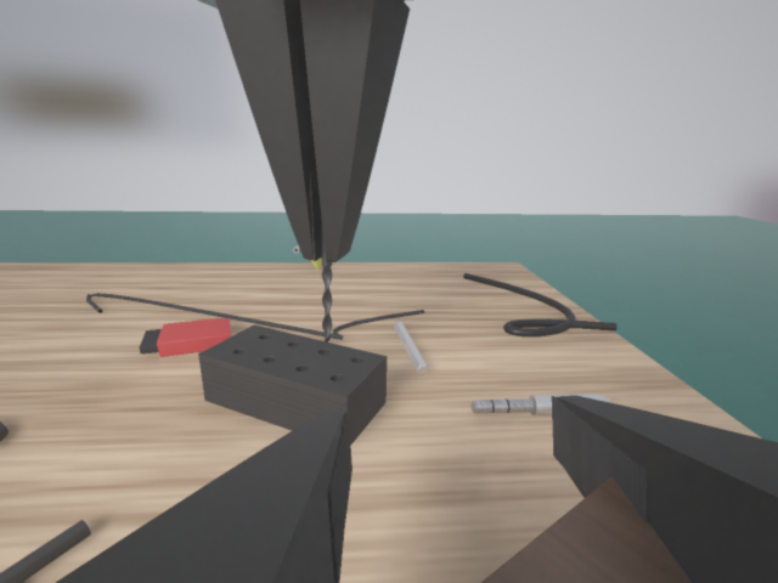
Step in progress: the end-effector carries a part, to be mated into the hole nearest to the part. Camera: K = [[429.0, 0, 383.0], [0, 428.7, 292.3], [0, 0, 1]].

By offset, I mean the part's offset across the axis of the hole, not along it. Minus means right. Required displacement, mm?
1.6 mm
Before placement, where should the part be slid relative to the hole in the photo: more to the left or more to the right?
It should be slid more to the left.
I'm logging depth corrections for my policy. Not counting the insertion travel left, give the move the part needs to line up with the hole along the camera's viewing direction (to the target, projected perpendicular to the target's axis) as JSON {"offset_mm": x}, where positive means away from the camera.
{"offset_mm": -3.8}
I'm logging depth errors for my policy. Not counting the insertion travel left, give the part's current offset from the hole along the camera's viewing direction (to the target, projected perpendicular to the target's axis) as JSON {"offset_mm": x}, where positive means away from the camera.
{"offset_mm": 3.8}
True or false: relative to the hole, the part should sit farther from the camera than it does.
False
